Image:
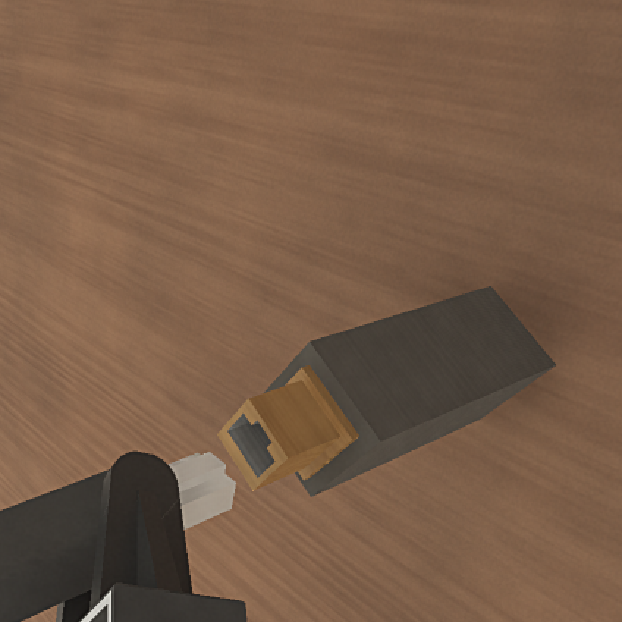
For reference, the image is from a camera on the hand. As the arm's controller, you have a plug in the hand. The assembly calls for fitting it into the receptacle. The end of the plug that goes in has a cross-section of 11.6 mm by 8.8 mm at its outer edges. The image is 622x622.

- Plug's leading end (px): (215, 479)
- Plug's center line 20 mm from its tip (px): (134, 513)
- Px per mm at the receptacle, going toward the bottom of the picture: 4.7
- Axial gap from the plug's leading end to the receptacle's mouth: 12.7 mm
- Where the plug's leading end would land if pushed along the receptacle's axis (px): (260, 461)
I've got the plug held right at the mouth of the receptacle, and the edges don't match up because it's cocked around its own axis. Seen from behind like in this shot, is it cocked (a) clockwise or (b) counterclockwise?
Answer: b
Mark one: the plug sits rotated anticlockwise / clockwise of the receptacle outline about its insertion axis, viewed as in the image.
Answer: anticlockwise
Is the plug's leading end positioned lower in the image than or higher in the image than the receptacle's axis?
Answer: Lower
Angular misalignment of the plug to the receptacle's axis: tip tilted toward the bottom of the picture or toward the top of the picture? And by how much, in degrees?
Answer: 1° up
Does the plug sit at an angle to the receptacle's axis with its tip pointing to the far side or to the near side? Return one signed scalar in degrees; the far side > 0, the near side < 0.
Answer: -2
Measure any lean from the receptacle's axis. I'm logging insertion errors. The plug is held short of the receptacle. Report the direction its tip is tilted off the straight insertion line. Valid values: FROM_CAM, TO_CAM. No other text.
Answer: TO_CAM
